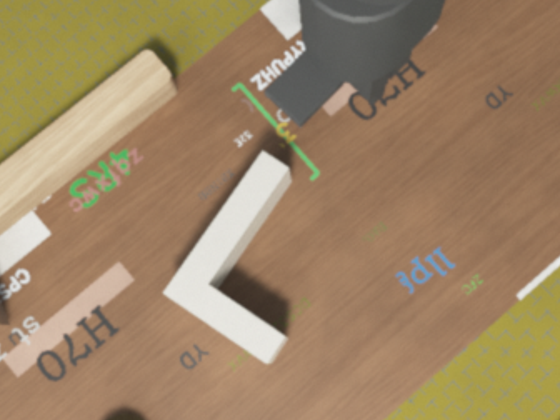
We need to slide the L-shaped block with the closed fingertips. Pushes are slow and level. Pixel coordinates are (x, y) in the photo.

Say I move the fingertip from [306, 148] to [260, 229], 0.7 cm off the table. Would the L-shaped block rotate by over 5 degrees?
No.
